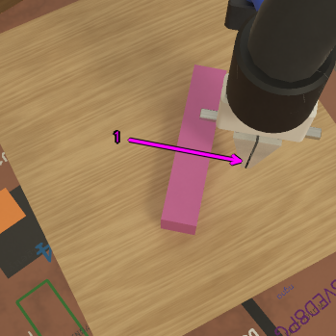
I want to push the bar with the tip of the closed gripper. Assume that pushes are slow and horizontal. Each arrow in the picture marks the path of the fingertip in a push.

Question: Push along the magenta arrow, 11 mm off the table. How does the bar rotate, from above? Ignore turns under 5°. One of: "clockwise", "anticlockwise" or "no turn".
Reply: anticlockwise
